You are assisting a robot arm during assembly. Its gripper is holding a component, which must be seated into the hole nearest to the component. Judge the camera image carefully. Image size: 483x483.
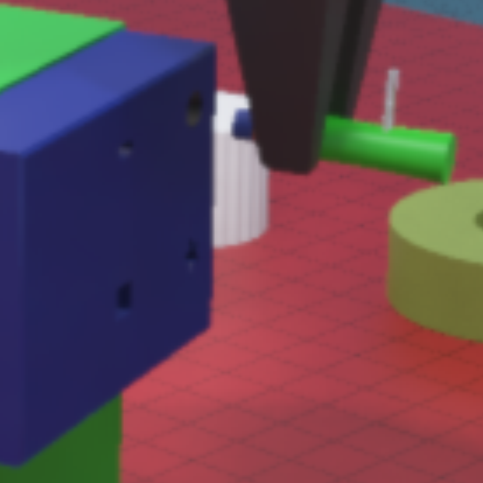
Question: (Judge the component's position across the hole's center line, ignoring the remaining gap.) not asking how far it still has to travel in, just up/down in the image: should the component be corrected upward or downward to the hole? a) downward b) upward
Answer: b
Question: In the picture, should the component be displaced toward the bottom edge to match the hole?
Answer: No
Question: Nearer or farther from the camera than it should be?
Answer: nearer
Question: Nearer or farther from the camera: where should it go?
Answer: farther
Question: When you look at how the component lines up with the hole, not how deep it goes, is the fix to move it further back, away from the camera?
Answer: Yes
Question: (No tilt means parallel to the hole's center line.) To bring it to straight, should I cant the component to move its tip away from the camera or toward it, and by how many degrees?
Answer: Tip away from the camera, 9°
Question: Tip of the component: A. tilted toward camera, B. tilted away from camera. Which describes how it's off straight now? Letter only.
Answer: A
